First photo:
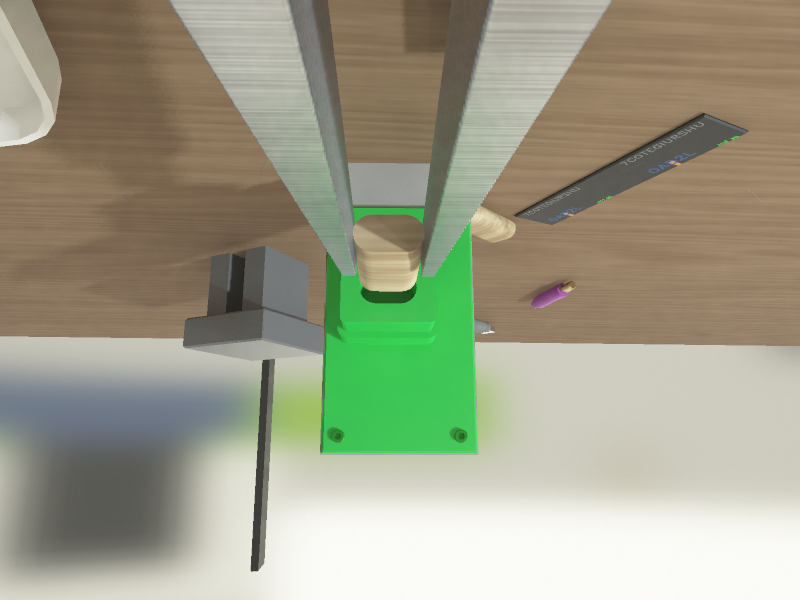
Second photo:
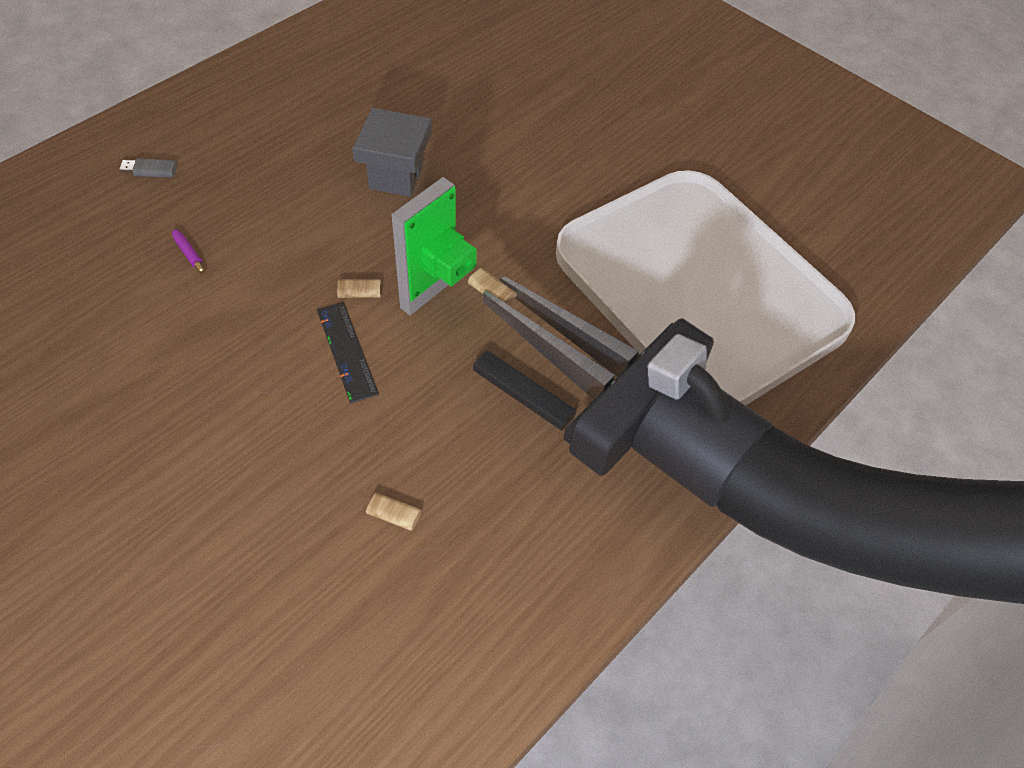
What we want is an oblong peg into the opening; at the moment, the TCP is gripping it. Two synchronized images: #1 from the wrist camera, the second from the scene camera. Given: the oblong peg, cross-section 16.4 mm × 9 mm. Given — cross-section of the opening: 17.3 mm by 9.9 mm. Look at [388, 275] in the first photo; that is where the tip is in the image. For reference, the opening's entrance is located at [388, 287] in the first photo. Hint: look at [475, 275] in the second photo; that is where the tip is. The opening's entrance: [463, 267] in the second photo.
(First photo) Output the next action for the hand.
It's lined up and straight, so push it straight in.
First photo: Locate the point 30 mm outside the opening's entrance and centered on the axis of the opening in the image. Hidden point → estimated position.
[388, 255]
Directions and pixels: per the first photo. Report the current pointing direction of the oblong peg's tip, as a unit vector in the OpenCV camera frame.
[-0.03, 0.25, 0.97]
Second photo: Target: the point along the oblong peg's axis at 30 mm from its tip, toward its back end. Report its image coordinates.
[505, 297]
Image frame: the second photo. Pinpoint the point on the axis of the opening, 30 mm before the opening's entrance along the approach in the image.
[493, 288]
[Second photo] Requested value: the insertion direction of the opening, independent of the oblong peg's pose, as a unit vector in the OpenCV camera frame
[-0.75, -0.57, 0.34]
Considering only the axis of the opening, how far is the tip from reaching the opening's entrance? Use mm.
12.0 mm
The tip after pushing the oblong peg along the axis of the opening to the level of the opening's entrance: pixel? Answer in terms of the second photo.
[463, 267]
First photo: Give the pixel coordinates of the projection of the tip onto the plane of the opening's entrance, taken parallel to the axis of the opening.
[388, 287]
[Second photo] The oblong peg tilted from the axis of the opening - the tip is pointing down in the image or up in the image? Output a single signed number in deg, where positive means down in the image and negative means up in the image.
-0.2
